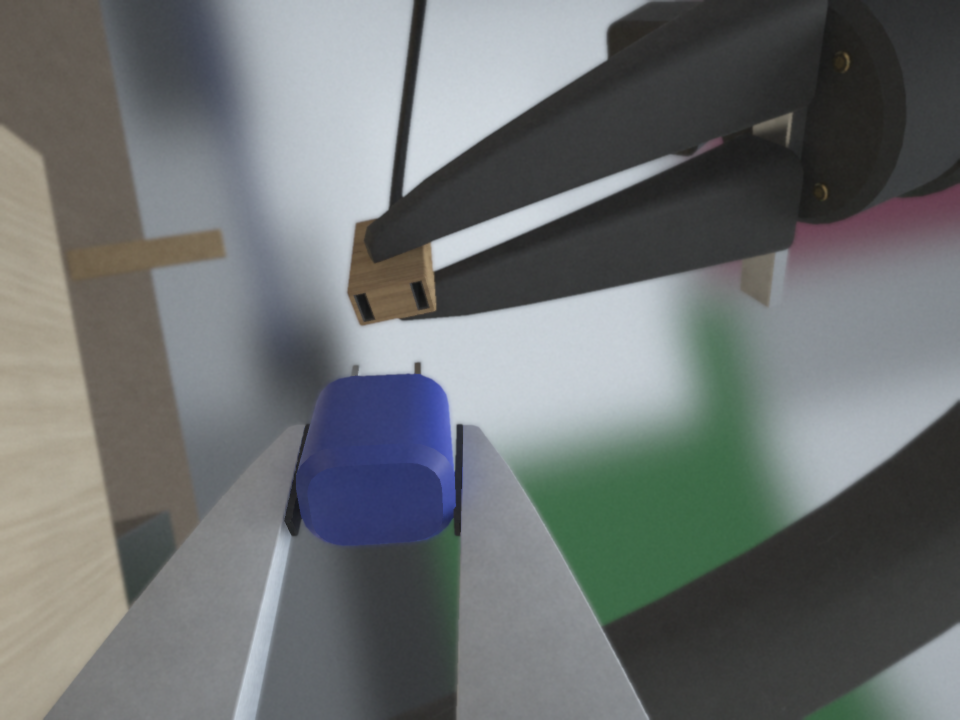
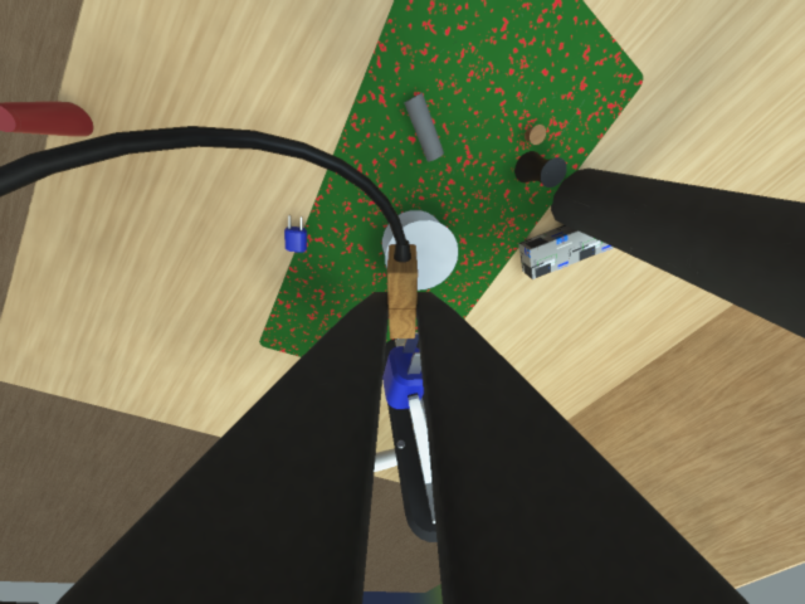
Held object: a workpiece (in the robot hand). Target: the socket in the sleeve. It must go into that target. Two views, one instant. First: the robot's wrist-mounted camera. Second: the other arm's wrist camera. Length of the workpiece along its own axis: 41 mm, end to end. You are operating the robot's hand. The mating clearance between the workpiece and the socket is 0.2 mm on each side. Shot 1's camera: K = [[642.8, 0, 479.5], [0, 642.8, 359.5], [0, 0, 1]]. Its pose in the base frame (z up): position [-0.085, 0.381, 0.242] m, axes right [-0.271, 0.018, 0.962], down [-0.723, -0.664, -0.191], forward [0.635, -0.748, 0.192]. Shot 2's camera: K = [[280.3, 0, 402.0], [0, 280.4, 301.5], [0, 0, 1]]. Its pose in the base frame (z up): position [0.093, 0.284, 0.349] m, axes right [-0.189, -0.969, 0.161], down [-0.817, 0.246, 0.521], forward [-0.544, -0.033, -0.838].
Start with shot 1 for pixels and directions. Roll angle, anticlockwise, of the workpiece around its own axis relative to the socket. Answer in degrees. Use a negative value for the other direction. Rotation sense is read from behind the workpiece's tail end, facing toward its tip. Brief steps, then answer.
Across its tip, its midline runs from (354, 377) to (422, 373)
Matched to the socket, that would run from (355, 382) to (421, 368)
So it's rolled about 11° clockwise
Answer: -11

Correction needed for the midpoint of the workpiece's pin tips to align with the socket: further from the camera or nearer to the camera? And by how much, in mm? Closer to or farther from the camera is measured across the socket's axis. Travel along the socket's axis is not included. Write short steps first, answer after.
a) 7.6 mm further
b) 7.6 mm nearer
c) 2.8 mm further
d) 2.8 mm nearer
Shot 1: tip at (388, 375), socket at (392, 301)
Shot 2: tip at (417, 342), socket at (402, 322)
Let g be the gap along the axis, d the offset away from shot 1's camera, and s the offset to the right in shot 1
s ≈ -0.4 mm
In shot 1 it looks 15.5 mm out along the axis: 0.56 g + 0.83 d = 15.5
In shot 2 it looks 9.5 mm out along the axis: 0.69 g - 0.21 d + 0.69 s = 9.5
Solving: g = 16.5 mm, d = 7.6 mm
Answer: b

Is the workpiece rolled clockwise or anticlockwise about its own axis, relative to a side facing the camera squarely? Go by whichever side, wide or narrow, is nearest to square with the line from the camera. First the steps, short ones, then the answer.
Across its tip, its midline runs from (354, 377) to (422, 373)
Square to the camera, that would run from (354, 372) to (421, 378)
So it's rolled about 9° anticlockwise
Answer: Anticlockwise

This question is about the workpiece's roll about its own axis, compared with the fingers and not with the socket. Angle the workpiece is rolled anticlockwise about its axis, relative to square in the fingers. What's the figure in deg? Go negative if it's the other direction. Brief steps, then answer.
Across its tip, its midline runs from (354, 377) to (422, 373)
Square in the fingers, that would run from (354, 376) to (422, 374)
So it's rolled about 1° anticlockwise
Answer: 1

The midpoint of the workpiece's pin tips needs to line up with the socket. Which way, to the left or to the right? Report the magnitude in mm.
0.4 mm right

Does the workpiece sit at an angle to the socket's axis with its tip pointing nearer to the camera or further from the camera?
Further

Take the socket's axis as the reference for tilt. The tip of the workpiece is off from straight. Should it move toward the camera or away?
toward

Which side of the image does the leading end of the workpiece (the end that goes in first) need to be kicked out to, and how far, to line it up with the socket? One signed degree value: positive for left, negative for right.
2°
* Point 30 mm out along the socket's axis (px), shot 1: (390, 391)
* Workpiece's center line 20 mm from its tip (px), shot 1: (383, 428)
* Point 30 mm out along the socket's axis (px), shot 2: (402, 364)
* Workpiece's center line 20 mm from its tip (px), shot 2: (408, 367)
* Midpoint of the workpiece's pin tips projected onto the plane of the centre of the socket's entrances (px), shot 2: (418, 318)
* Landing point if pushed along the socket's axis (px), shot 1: (389, 328)

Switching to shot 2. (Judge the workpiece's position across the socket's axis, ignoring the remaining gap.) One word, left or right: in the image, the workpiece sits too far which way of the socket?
right

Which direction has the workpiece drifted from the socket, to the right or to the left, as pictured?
It has drifted to the right.
